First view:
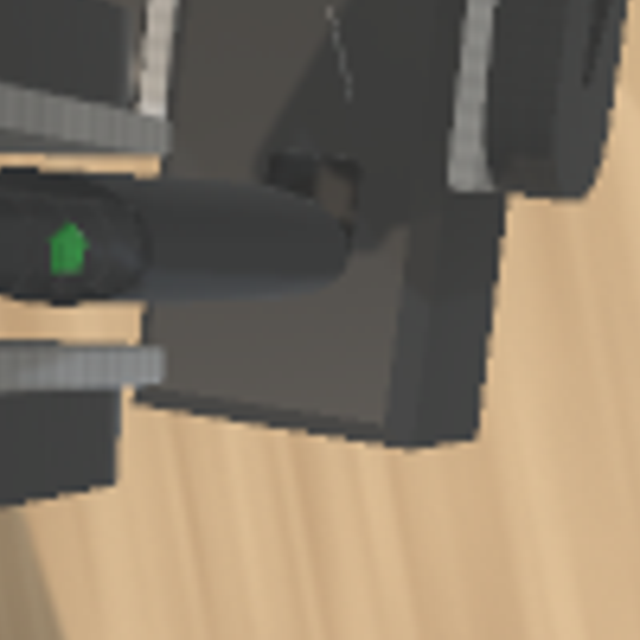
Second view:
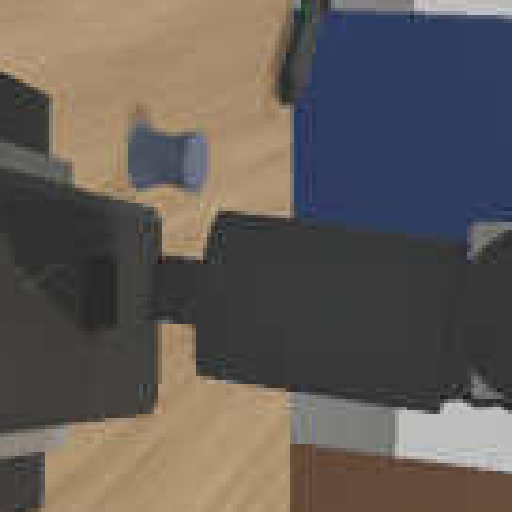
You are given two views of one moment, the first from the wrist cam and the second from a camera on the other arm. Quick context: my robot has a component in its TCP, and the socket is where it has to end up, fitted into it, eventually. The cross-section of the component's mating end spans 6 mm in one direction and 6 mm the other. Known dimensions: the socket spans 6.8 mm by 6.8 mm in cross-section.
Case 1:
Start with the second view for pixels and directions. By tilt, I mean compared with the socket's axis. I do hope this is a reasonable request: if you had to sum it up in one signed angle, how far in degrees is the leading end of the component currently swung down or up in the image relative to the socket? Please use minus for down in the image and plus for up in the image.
+6.3°
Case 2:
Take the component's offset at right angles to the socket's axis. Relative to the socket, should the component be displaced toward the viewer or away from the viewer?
Toward the viewer
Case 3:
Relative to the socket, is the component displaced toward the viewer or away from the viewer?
Away from the viewer
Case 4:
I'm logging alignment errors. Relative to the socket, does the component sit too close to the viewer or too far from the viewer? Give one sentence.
It sits too far from the viewer.
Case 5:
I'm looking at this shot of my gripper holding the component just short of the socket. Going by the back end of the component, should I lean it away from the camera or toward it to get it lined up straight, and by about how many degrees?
Toward the camera, 1.9°
